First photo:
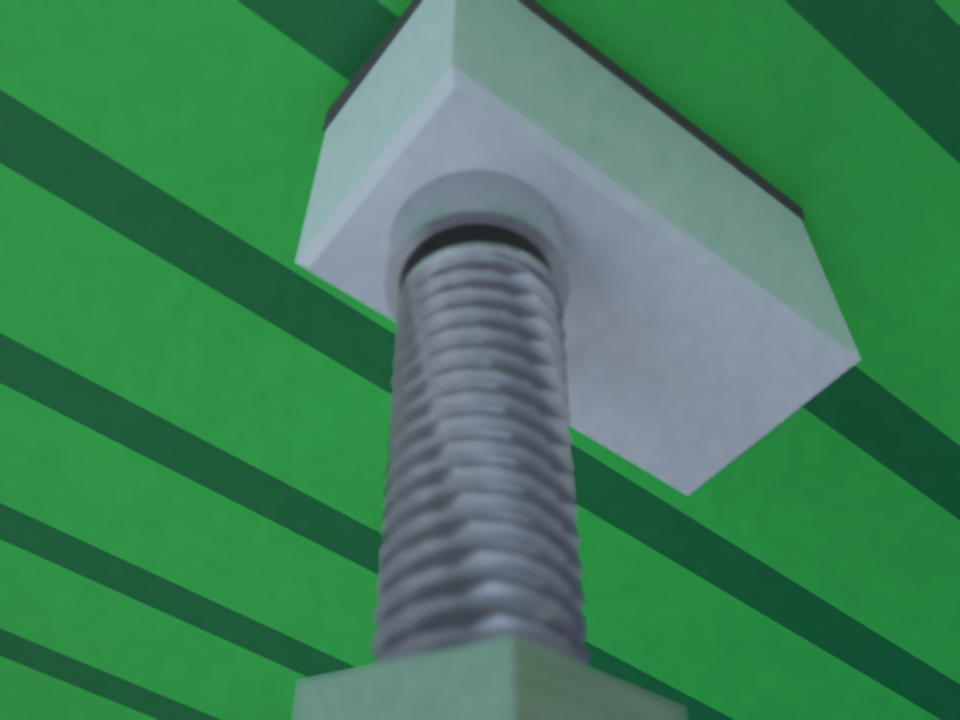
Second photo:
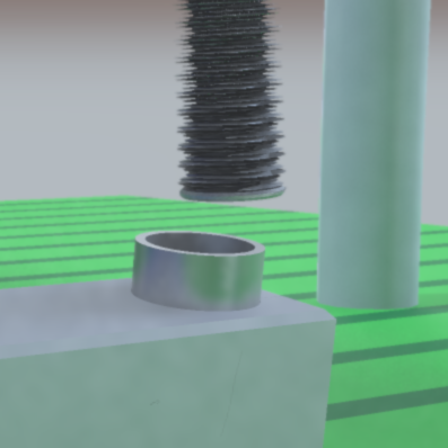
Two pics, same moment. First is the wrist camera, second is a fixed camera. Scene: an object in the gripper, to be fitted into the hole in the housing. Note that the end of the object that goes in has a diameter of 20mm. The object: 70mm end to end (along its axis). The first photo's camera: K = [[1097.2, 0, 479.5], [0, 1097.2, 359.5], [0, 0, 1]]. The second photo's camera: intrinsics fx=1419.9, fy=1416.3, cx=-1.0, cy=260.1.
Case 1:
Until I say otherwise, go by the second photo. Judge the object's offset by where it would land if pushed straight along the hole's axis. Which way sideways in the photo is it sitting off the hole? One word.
right
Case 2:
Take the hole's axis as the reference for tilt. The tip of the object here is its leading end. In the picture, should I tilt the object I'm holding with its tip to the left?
Yes
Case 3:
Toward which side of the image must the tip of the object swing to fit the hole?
Left
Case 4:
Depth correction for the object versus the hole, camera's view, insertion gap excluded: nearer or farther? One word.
farther
